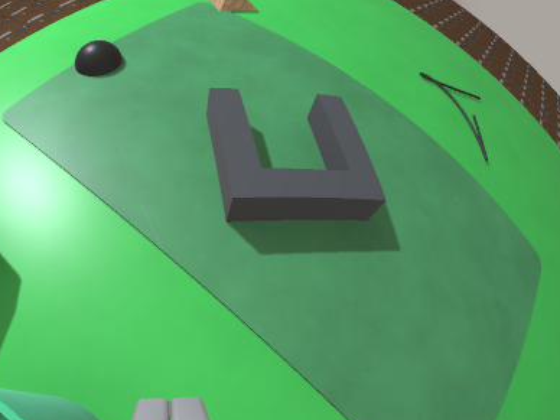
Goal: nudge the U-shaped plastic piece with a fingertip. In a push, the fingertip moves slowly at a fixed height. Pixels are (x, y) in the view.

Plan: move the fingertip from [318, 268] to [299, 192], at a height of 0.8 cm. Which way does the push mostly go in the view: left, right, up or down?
up

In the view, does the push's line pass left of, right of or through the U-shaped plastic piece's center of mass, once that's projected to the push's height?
Through it

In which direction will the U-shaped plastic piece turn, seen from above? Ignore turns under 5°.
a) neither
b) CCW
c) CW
a
